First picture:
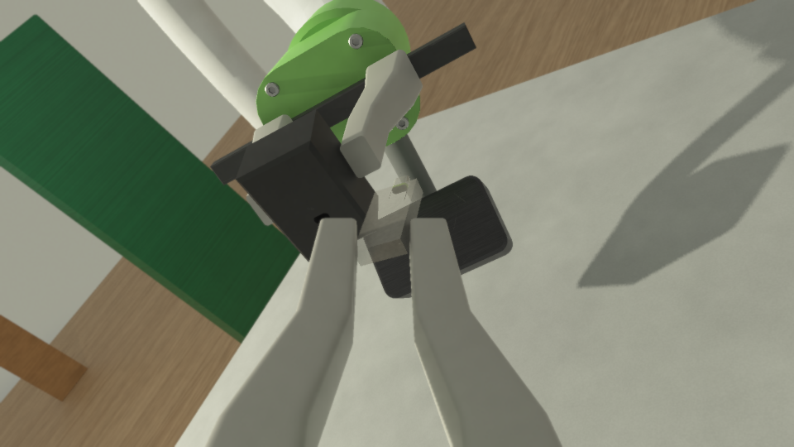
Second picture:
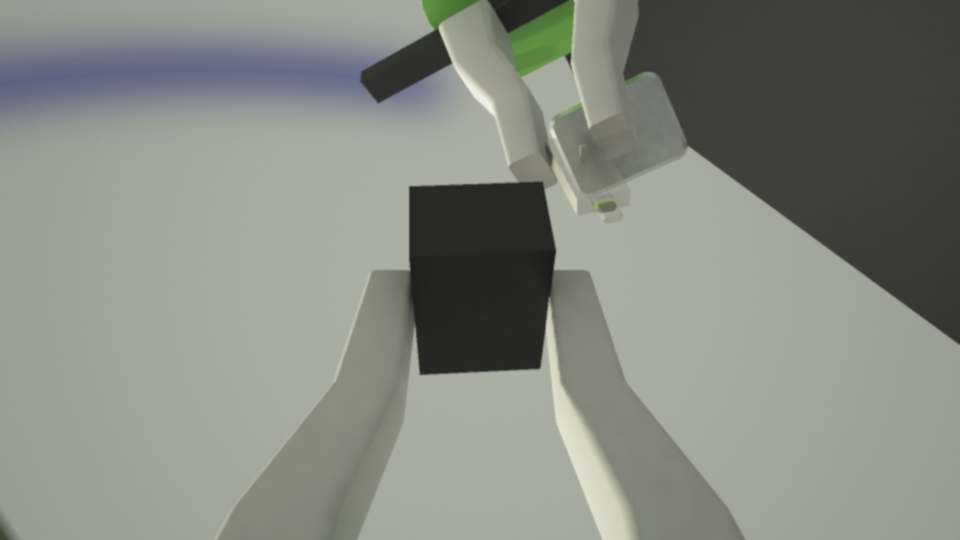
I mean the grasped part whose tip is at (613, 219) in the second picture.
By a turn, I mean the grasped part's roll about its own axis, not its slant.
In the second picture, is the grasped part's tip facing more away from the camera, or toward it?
Toward
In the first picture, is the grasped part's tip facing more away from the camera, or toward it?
Away
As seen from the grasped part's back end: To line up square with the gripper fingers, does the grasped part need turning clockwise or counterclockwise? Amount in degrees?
Clockwise, 25 degrees
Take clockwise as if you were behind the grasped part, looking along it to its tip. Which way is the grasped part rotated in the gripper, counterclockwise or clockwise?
Counterclockwise
